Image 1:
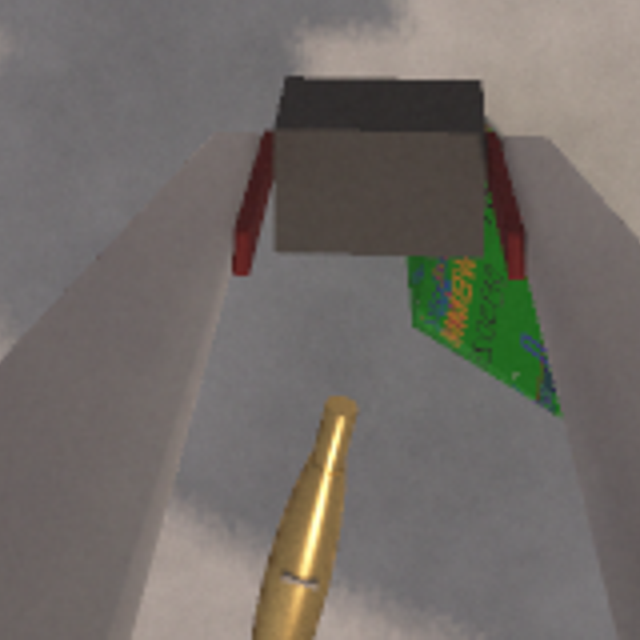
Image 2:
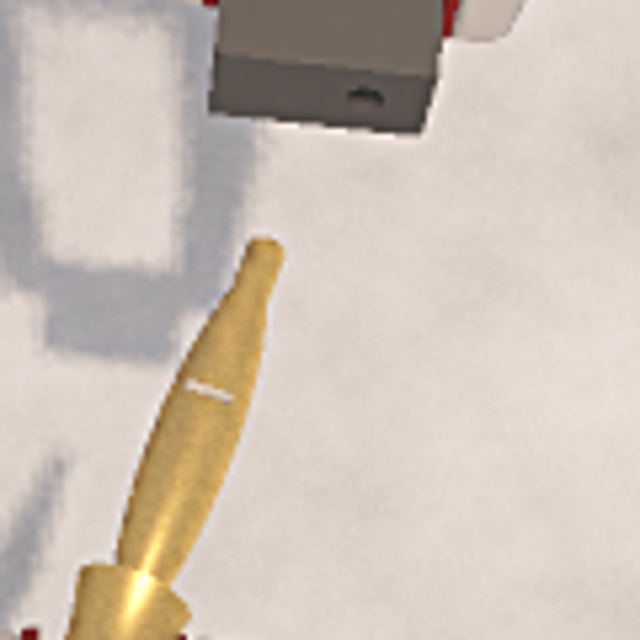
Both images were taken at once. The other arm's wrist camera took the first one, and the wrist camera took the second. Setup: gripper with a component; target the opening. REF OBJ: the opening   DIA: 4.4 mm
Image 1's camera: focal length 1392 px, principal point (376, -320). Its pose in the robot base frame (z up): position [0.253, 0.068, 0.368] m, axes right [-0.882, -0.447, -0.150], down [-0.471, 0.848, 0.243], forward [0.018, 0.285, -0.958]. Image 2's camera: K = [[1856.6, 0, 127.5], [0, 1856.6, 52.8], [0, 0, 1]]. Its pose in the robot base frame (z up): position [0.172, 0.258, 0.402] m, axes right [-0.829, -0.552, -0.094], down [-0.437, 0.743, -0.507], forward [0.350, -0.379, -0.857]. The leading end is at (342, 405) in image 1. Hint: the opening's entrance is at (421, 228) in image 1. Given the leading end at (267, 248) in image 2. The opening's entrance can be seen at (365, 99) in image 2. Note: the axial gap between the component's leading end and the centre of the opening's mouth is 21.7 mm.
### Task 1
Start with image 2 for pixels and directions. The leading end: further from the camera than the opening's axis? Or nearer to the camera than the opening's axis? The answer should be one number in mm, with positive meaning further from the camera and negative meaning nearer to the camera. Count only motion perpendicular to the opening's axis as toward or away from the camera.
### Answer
-4.1
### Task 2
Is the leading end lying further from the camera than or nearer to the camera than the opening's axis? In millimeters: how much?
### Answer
4.1 mm nearer
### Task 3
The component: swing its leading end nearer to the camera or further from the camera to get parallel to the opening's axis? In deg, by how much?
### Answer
6.9 degrees nearer
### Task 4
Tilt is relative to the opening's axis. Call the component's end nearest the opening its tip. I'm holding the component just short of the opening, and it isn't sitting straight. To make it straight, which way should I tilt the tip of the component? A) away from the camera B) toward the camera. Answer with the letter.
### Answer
B
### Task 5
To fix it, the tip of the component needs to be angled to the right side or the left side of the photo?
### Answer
It needs to be angled to the left side.
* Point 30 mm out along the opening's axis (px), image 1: (419, 447)
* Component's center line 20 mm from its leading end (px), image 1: (303, 555)
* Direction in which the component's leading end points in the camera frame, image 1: [0.24, -0.97, -0.08]
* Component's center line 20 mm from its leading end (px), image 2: (205, 410)
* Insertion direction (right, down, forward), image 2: [0.12, -0.82, 0.56]
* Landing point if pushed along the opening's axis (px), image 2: (282, 73)
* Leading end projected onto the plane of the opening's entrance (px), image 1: (341, 243)
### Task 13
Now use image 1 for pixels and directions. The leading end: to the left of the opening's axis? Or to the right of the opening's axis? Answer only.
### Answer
Left
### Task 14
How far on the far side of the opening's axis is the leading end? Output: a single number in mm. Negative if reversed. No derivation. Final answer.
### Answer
-3.1
